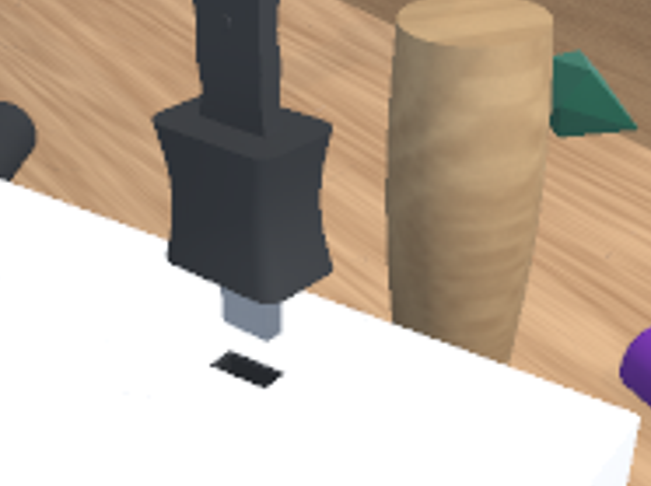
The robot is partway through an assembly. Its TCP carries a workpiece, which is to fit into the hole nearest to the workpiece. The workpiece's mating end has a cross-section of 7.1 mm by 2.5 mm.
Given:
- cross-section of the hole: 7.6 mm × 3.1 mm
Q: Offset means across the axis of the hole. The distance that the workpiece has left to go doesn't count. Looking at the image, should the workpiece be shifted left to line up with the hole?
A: Yes
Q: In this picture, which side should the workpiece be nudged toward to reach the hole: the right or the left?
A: It should be nudged toward the left.
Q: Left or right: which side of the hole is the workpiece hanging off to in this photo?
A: right
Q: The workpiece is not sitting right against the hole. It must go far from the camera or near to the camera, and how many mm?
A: Near to the camera, by 1 mm.
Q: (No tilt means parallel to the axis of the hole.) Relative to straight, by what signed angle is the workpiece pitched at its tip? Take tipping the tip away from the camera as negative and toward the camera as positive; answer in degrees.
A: +2°
